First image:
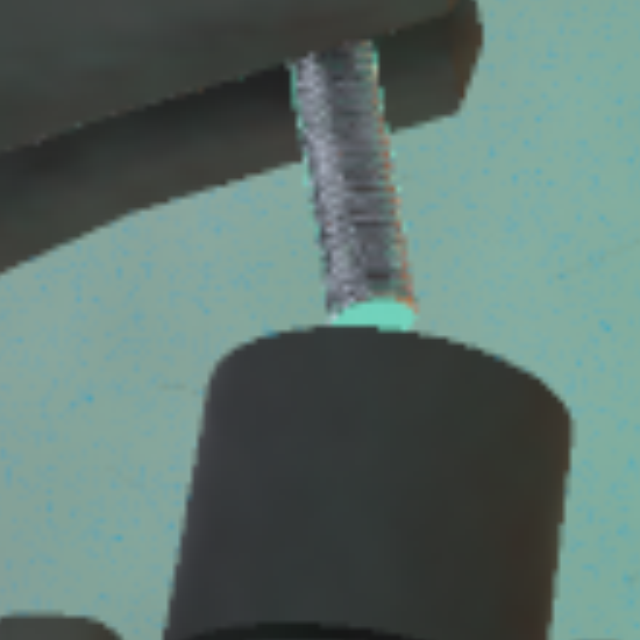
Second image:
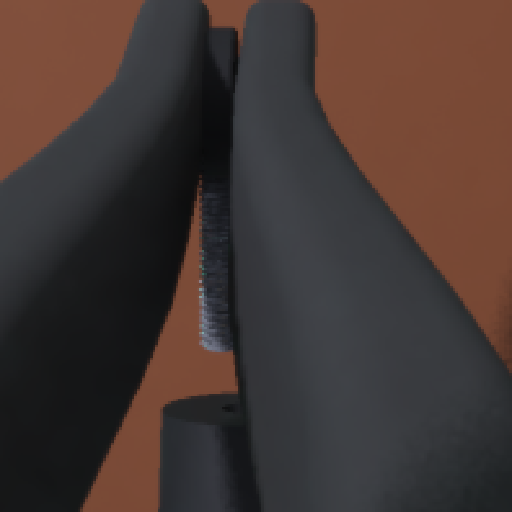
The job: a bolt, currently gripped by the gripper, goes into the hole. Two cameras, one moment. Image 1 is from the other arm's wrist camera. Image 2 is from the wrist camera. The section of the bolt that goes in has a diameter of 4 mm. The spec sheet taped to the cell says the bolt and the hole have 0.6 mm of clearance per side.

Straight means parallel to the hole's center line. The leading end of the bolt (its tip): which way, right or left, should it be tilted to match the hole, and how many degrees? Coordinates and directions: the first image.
Left, 15°

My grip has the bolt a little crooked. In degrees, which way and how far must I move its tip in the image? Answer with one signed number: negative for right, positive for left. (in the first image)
15°

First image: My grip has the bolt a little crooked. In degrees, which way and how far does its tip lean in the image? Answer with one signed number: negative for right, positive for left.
-15°

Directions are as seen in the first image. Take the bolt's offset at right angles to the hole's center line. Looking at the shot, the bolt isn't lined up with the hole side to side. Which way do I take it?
Right

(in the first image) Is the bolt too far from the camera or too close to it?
Too far from the camera, by 2.7 mm.

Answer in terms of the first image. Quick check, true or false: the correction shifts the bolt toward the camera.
True

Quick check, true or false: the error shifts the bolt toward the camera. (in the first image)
False

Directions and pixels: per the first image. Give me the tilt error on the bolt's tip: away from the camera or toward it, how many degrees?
Toward the camera, 3°
